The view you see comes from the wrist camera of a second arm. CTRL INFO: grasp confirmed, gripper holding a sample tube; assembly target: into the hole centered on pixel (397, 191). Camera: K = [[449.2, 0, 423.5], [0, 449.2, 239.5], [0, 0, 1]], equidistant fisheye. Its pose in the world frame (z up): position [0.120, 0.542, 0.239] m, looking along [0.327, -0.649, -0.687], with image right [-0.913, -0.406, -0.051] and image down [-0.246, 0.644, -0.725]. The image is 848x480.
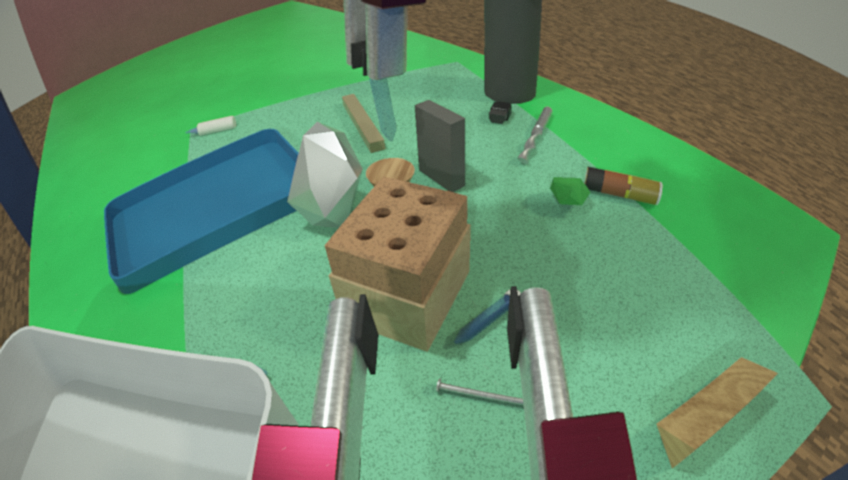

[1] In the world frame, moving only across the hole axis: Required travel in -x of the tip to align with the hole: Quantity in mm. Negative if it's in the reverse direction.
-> 5
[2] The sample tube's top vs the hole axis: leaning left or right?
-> Left
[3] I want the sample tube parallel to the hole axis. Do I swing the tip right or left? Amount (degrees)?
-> Left, 5°
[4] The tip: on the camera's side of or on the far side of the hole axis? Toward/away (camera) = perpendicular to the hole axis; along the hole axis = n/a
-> Far side
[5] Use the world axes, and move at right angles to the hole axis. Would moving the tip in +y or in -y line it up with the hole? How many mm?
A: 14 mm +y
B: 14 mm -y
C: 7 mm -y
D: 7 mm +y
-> D
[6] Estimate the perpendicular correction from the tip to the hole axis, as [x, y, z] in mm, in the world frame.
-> [-4.5, 6.7, 0.0]
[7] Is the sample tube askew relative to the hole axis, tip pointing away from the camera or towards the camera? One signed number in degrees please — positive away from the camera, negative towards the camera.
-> 1
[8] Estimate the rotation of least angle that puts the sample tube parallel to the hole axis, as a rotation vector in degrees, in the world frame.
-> [4, -4, 0]
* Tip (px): (391, 140)
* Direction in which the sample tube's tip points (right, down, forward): [0.14, 0.70, 0.70]
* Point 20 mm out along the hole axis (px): (394, 165)
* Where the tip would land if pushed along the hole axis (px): (396, 184)
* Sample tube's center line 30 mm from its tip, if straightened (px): (386, 95)
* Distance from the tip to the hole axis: 8 mm
